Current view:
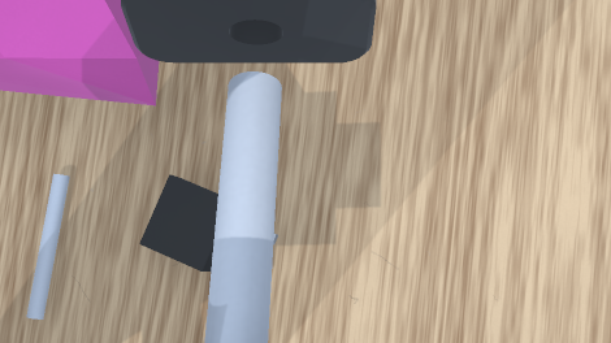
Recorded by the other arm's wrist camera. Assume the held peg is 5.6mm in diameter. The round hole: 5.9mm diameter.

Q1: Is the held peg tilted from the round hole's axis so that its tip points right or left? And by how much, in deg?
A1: 2° right
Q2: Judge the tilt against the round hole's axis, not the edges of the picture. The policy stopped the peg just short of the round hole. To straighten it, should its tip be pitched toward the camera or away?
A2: Its tip should be pitched toward the camera.
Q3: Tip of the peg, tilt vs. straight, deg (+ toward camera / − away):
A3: -12°
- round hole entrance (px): x=256, y=32
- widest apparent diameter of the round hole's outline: 55 px
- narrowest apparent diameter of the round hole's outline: 25 px
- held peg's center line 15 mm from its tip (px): x=245, y=212
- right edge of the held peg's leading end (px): x=281, y=88
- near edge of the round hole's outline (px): x=256, y=19
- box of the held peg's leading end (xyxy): [228, 71, 281, 102]
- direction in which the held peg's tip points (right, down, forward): [0.01, -0.81, 0.58]
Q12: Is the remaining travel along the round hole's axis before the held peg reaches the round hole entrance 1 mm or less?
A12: no
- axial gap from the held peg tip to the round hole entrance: 6.4 mm
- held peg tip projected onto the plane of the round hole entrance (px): x=256, y=32
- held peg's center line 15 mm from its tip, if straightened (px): x=251, y=224
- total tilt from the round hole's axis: 12°
